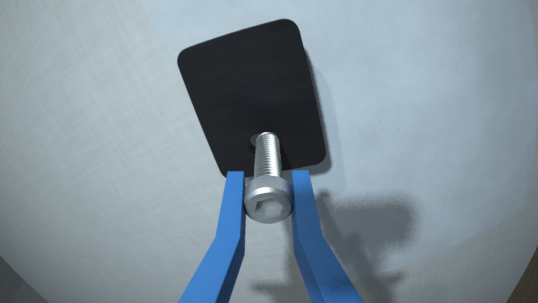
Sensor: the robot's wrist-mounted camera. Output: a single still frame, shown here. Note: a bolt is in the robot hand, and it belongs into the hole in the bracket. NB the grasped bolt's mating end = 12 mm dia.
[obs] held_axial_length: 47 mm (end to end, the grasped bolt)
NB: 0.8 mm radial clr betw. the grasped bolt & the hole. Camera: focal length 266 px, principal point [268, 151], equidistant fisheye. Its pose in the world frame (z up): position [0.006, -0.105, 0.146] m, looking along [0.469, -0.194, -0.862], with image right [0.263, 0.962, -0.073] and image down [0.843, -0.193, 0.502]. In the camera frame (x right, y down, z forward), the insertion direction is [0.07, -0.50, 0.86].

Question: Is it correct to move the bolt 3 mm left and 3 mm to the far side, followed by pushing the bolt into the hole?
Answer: Not yet. Swing the bolt's tail end 5° left, pivoting on its tip. Then make that move, and push it straight in.

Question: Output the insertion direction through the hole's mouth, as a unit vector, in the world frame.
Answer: [0.00, 0.00, -1.00]

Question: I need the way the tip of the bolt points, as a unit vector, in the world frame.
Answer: [-0.06, -0.07, -1.00]

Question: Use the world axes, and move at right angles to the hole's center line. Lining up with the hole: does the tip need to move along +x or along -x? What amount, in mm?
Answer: +x, 2 mm

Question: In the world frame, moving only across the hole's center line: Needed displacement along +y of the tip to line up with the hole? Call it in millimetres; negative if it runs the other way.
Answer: -4

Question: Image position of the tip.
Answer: [267, 141]

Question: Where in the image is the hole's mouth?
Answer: [261, 145]

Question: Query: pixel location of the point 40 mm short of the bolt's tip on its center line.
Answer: [268, 195]

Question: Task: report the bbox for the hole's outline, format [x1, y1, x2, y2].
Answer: [248, 133, 274, 156]

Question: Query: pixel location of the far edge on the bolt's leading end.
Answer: [265, 151]

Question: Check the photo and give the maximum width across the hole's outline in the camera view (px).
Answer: 26 px

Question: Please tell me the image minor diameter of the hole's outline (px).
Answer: 23 px

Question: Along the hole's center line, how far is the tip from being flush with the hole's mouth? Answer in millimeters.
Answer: 1 mm

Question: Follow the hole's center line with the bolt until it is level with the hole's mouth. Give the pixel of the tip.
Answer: [267, 141]

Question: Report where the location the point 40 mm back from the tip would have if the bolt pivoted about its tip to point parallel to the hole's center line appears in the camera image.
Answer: [259, 191]
